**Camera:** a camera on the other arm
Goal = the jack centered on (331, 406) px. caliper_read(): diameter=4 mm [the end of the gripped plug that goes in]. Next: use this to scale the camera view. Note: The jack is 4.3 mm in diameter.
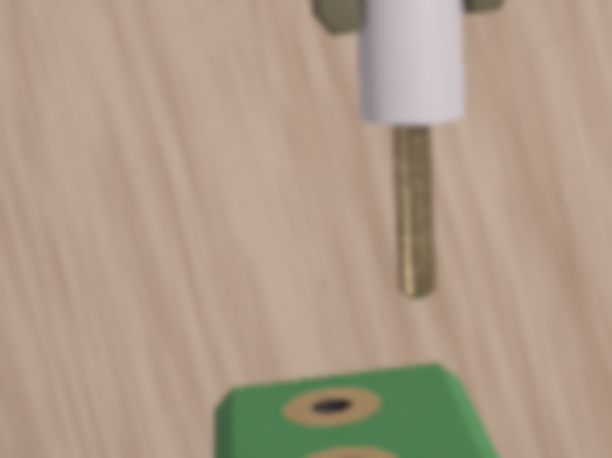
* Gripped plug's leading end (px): [417, 294]
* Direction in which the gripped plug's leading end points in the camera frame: [0.05, 0.98, 0.20]
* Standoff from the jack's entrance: 11.3 mm
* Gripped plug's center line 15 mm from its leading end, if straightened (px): [404, 147]
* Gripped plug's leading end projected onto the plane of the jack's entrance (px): [427, 400]

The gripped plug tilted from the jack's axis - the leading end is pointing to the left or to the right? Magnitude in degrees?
3° left

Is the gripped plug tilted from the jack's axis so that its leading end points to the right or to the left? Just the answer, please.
Left

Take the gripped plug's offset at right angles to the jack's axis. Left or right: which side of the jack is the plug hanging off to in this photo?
right

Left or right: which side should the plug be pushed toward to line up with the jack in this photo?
left

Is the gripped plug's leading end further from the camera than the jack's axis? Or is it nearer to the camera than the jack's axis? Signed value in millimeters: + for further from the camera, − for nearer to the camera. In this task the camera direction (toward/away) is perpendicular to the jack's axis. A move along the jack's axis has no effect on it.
-0.9
